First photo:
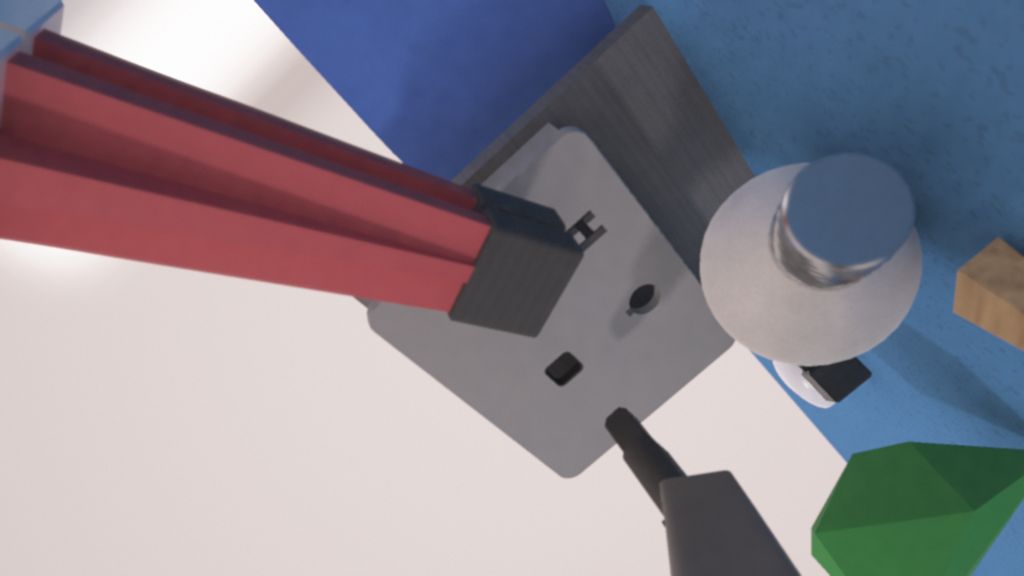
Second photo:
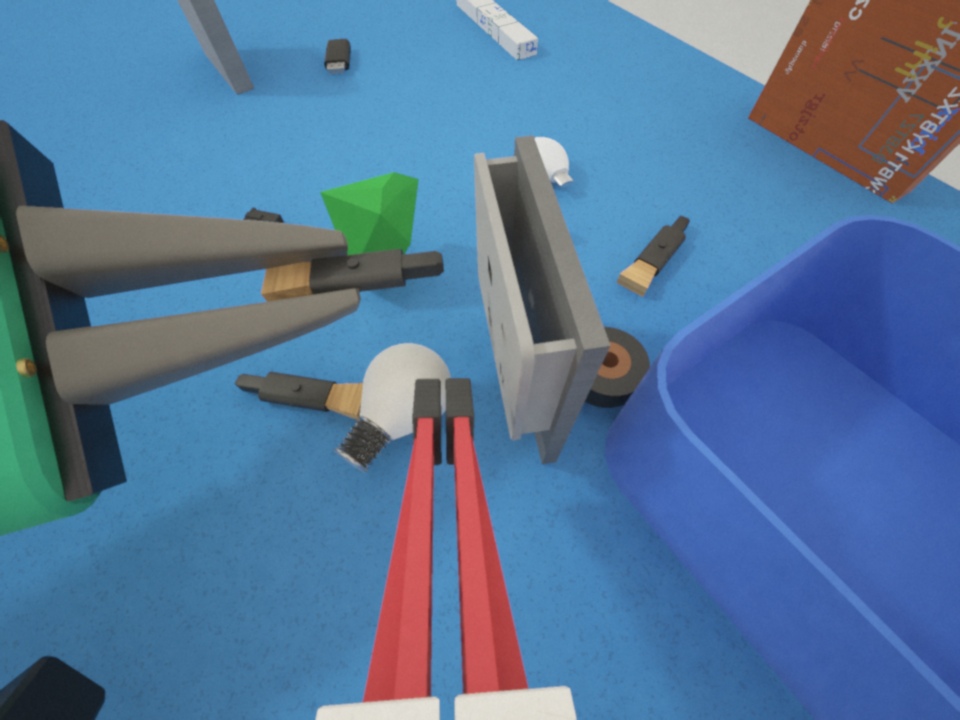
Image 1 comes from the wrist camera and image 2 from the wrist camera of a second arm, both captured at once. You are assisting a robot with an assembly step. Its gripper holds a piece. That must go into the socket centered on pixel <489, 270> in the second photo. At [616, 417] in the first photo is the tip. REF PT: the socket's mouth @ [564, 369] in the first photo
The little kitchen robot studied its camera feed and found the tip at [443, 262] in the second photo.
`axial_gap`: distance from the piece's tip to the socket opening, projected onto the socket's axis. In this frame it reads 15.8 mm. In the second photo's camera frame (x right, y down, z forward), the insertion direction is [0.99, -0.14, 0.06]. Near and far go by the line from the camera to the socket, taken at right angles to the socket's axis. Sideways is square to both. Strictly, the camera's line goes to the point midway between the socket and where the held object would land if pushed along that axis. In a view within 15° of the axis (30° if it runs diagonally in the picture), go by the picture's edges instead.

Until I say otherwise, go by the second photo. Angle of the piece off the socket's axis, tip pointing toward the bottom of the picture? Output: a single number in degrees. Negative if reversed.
1
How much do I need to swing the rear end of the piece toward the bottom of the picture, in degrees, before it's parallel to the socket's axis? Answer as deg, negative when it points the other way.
1
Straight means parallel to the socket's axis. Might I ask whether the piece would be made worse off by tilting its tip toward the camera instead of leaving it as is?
Yes
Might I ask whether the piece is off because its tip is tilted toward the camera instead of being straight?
Yes
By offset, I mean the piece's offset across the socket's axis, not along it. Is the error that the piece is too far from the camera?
Yes
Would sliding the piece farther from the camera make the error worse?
Yes
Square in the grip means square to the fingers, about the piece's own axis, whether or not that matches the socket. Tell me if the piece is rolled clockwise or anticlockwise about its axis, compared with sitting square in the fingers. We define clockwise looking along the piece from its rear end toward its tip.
anticlockwise
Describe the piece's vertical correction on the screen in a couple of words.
Move it down
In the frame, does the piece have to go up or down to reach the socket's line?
It has to go down in the frame.
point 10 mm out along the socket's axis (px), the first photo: [578, 391]
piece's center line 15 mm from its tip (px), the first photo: [647, 457]
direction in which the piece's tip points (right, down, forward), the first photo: [-0.34, -0.46, 0.82]
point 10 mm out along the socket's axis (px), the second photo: [461, 274]
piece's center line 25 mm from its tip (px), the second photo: [375, 270]
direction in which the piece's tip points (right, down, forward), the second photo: [0.99, -0.12, 0.00]
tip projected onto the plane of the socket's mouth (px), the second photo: [485, 257]
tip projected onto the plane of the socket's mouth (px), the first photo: [592, 380]
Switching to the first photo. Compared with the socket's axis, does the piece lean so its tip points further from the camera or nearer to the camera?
nearer
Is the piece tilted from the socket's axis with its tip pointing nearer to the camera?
yes
